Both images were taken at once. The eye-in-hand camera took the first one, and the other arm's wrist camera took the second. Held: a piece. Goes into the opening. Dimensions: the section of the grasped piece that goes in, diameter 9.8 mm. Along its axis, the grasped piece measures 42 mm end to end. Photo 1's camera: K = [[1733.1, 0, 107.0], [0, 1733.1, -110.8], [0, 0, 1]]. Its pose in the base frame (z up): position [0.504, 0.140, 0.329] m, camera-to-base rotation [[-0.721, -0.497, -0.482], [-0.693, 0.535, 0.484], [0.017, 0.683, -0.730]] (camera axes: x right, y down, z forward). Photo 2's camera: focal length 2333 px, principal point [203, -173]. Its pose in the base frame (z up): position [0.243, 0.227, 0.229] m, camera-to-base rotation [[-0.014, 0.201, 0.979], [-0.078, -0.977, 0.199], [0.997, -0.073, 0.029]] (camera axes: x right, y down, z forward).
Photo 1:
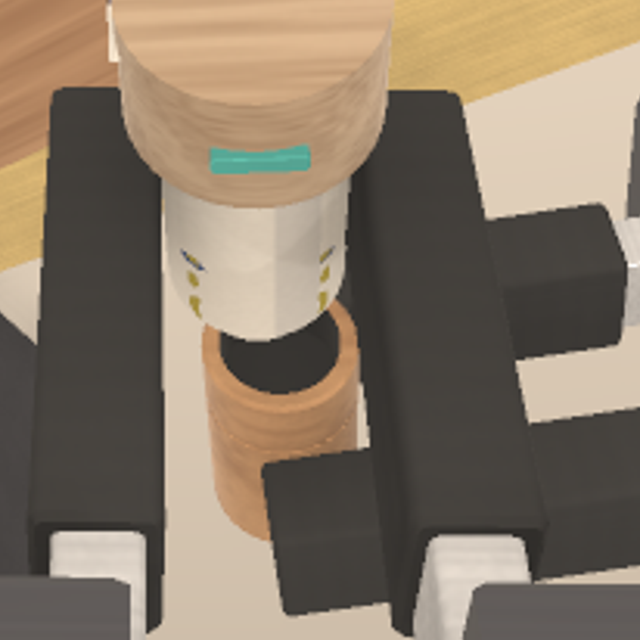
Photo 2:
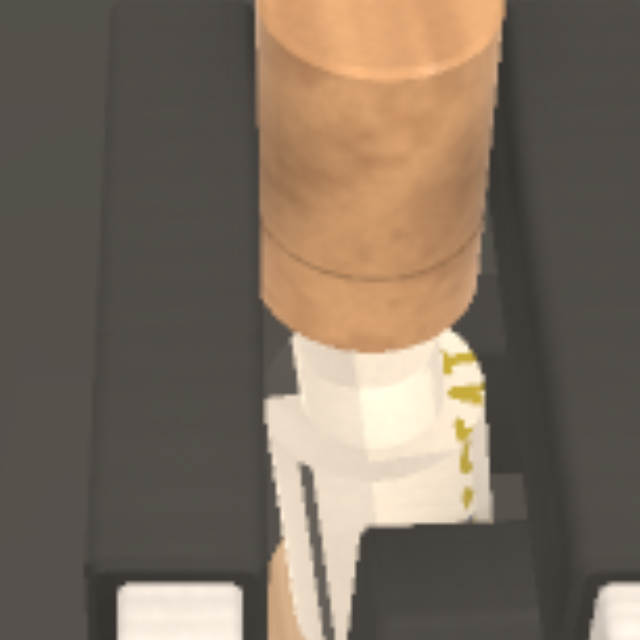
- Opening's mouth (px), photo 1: [279, 340]
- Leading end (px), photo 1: [256, 292]
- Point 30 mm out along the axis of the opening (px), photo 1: [270, 124]
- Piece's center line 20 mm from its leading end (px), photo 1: [254, 165]
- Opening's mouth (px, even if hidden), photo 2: [364, 269]
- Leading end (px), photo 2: [367, 334]
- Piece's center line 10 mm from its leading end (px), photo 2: [377, 429]
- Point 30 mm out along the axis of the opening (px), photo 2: [349, 550]
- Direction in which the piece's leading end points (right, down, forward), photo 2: [-0.11, -0.80, -0.60]
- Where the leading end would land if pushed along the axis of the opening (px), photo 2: [372, 247]
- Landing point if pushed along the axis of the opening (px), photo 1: [259, 348]

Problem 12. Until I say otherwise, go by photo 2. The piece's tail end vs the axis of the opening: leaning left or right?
Right

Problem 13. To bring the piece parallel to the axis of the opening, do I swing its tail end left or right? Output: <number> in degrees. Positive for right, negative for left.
-6.2

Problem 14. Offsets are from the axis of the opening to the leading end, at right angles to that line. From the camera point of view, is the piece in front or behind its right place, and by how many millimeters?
Behind, 2 mm

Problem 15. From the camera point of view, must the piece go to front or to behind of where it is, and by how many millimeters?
To front, 2 mm

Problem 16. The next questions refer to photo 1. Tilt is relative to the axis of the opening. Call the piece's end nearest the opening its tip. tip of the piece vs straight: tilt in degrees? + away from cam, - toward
+6.1°

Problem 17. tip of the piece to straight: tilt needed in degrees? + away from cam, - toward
-6.1°
